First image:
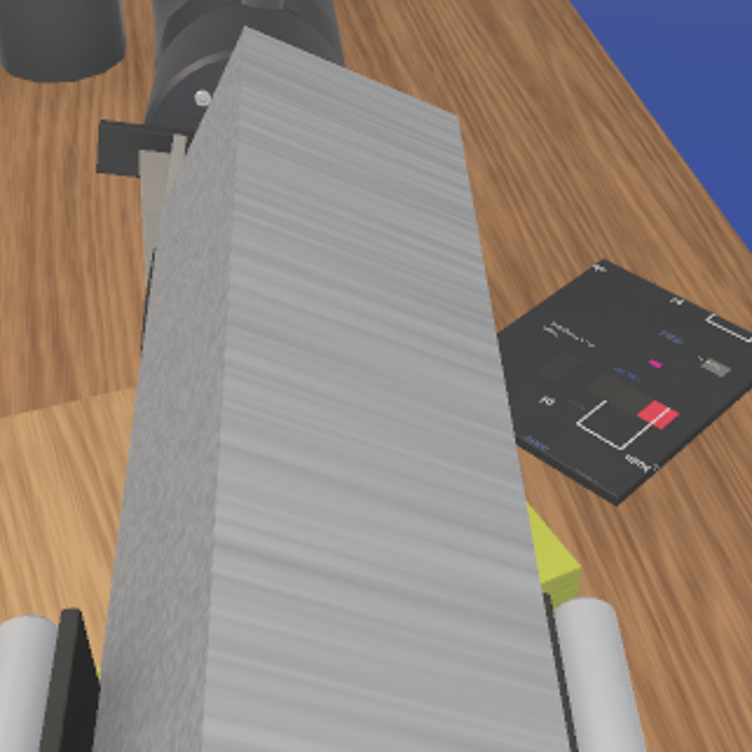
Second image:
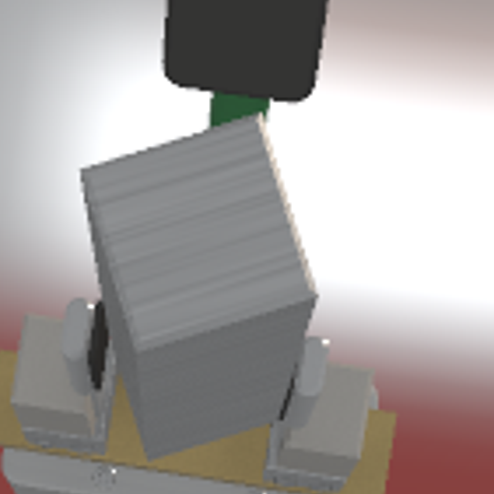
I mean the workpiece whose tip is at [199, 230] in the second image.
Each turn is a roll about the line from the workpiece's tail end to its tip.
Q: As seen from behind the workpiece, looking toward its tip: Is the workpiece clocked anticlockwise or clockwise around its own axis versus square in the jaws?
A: clockwise
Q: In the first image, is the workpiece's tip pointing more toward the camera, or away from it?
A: away
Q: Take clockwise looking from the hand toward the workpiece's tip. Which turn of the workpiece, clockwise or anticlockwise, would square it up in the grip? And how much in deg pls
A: anticlockwise, 26.3°
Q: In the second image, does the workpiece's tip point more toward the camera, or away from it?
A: toward
